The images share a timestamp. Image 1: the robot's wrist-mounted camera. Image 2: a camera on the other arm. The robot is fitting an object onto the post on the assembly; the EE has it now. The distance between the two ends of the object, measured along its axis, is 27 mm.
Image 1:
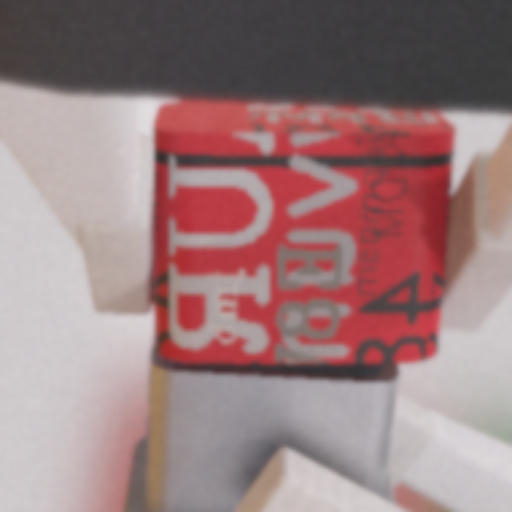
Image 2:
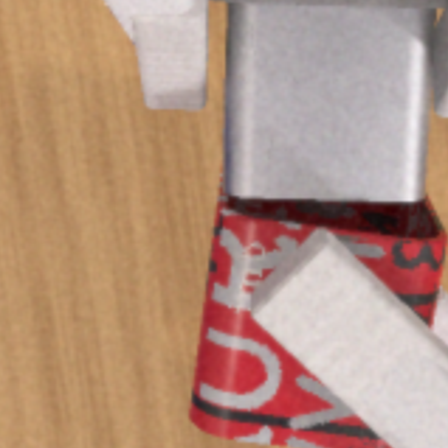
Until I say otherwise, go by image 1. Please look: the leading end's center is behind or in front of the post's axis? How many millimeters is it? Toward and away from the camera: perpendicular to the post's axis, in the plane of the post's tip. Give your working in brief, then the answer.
Image 1: leading end at (291, 328), post at (273, 336)
Image 2: leading end at (327, 191), post at (316, 172)
Let g be the gap along the axis, d the offset away from image 1's camera, and s the offset to the right in image 1
s ≈ 2.2 mm
In image 1 it looks 1.3 mm out along the axis: 0.91 g + 0.41 d = 1.3
In image 2 it looks 1.5 mm across the axis (right is positive): -0.99 d + 0.14 s = 1.5
Solving: g = 2.0 mm, d = -1.2 mm
Answer: In front, 1.2 mm
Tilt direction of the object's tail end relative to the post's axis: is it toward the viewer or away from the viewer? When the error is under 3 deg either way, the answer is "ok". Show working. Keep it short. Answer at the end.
Leading end at (291, 328)
20 mm back along its center line: (296, 170)
If it were straight, that would be at (305, 174)
The difference has a component of 4.6 px away from the viewer
At about 2.38 px/mm, that's 4.6 / 2.38 = 1.9 mm
Its tail end leans asin(1.9 / 20) = 5° that way, so its leading end points toward the viewer
Answer: Away
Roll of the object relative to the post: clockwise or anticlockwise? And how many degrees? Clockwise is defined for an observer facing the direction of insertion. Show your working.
Across its leading end, its midline runs from (157, 327) to (426, 328)
Matched to the post, that would run from (157, 326) to (426, 330)
So it's rolled about 1° anticlockwise
Answer: Anticlockwise, 1 deg
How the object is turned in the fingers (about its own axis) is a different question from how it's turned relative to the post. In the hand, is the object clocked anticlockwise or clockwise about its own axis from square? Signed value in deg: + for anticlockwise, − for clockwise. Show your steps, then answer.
Across its leading end, its midline runs from (157, 327) to (426, 328)
Square in the fingers, that would run from (157, 327) to (426, 328)
So it's rolled about 0°
Answer: 0
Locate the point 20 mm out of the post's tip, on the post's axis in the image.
(285, 186)
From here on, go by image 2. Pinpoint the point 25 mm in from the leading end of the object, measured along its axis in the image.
(298, 376)
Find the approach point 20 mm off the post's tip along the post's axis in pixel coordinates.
(309, 324)
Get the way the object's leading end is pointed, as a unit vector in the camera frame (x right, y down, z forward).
[0.13, -0.96, -0.24]
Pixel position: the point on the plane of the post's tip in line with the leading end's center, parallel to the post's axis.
(328, 176)
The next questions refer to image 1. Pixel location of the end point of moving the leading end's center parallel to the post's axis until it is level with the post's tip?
(290, 342)
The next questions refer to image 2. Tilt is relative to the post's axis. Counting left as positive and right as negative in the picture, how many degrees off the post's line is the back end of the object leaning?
6°
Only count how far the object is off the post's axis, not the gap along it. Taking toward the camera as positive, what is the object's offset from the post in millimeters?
2.0 mm
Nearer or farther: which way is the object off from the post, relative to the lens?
Nearer
